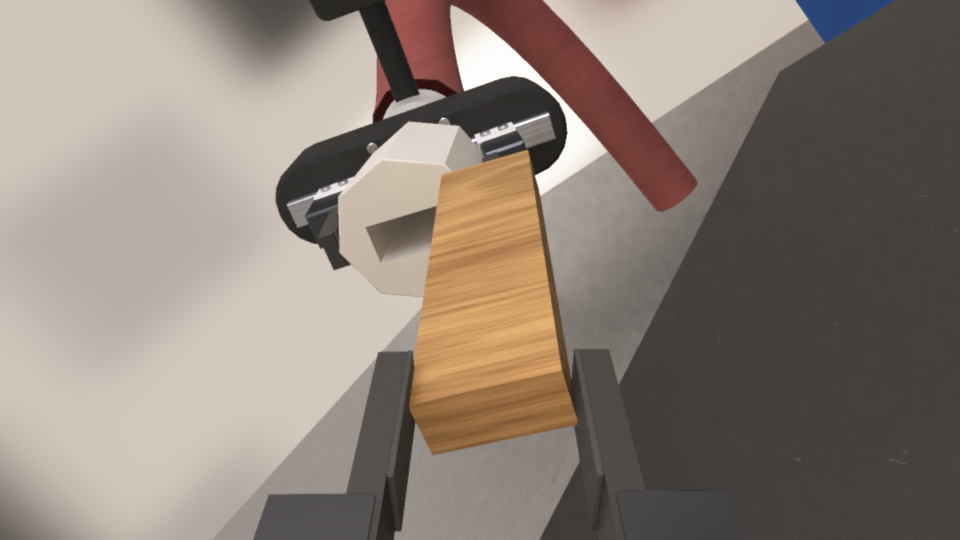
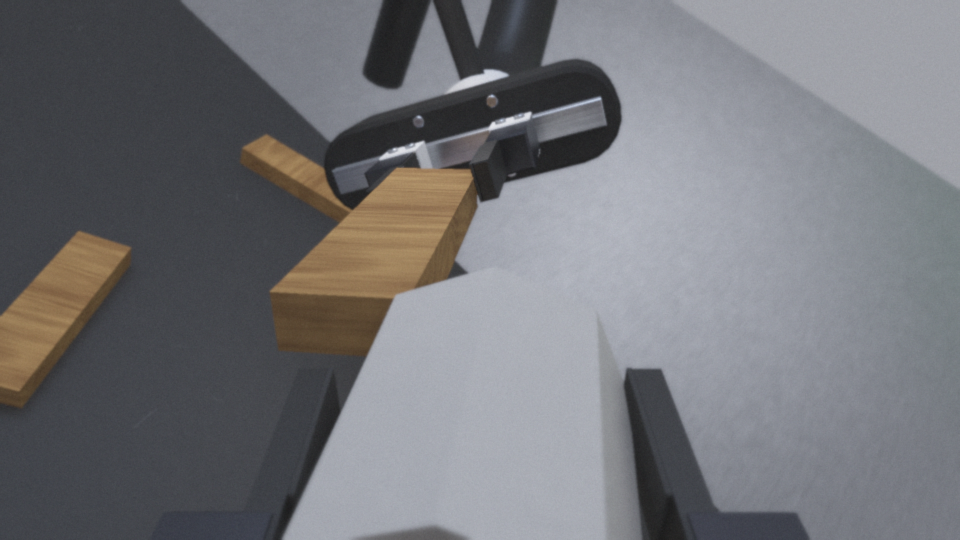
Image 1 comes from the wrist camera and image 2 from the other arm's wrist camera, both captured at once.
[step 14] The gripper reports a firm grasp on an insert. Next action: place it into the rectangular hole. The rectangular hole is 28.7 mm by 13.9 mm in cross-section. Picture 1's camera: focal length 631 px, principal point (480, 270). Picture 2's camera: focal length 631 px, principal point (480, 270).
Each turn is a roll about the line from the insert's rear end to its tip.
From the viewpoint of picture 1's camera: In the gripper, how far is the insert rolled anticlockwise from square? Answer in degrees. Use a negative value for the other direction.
16
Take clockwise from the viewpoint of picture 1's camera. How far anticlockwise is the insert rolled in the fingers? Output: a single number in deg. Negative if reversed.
16
